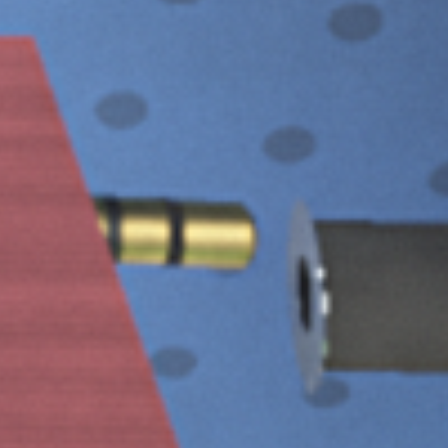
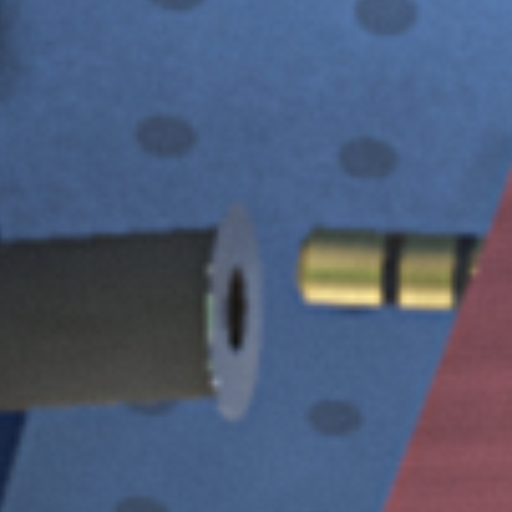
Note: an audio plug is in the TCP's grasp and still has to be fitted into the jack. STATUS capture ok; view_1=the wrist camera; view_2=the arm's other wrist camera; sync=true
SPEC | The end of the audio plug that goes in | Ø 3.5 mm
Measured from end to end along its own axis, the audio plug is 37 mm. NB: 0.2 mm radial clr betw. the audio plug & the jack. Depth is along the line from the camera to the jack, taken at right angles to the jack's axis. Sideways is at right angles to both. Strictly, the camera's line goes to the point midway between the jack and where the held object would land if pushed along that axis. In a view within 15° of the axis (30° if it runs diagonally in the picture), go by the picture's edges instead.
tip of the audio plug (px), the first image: (250, 235)
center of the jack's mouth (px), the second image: (235, 310)
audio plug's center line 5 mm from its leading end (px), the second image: (402, 268)
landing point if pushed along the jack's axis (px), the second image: (249, 266)

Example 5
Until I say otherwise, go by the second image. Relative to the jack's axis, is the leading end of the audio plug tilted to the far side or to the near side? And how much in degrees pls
near side, 3°

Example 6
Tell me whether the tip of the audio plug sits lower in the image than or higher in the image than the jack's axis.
higher

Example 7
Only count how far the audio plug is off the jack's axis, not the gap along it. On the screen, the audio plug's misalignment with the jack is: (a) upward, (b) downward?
(a) upward
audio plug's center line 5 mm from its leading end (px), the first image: (164, 231)
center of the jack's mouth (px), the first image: (305, 294)
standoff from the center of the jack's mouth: 2.6 mm
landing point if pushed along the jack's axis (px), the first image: (297, 236)
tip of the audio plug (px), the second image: (302, 263)

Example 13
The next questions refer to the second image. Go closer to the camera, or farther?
Closer.

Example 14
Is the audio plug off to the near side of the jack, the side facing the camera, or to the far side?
far

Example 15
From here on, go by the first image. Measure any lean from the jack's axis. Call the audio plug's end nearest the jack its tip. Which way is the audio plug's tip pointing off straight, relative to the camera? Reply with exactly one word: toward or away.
away
